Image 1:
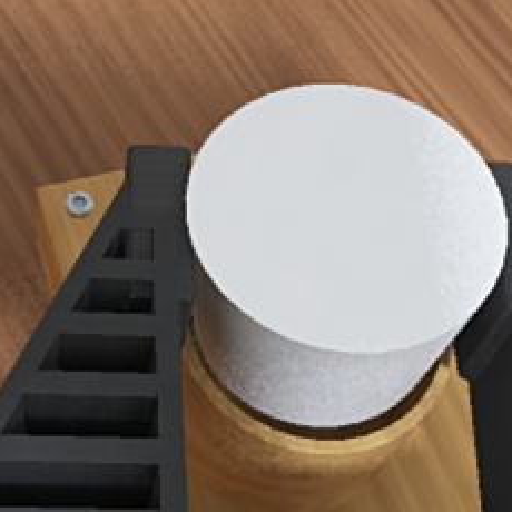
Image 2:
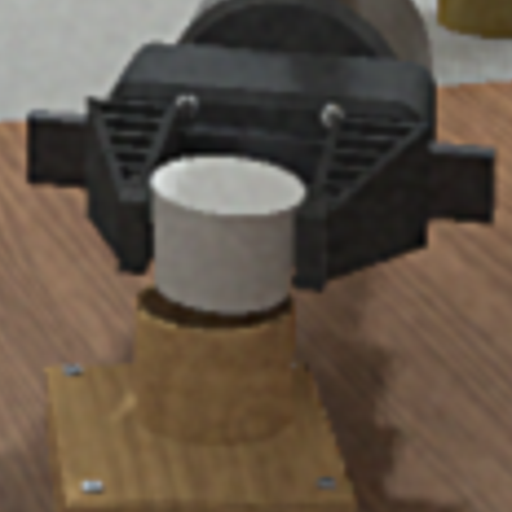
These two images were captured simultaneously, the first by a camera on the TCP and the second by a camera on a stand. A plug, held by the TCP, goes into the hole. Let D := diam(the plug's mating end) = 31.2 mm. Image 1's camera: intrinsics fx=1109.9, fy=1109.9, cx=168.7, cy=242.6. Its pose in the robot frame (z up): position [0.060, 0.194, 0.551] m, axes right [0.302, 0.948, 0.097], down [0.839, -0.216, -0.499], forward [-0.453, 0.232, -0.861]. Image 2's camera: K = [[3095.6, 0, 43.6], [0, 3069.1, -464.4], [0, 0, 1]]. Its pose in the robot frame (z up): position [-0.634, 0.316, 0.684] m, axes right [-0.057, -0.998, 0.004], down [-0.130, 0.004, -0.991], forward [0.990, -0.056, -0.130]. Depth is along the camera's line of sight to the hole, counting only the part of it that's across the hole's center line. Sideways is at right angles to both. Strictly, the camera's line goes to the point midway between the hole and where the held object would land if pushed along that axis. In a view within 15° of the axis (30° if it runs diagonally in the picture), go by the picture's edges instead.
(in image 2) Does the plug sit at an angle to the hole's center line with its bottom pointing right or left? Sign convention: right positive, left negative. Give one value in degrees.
-3

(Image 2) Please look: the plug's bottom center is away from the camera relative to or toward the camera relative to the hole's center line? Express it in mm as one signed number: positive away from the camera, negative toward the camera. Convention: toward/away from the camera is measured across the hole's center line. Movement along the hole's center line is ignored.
1
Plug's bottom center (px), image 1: [313, 313]
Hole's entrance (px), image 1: [316, 317]
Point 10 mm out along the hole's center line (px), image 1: [334, 279]
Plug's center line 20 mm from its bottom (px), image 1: [341, 223]
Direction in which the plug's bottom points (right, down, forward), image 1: [-0.04, 0.53, 0.85]
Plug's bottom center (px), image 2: [221, 284]
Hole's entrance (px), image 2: [214, 301]
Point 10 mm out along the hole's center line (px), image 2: [215, 258]
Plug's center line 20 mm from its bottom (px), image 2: [227, 198]
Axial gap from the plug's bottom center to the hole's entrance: 4 mm
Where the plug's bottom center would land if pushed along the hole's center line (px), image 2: [221, 300]
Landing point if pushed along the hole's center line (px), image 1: [307, 326]
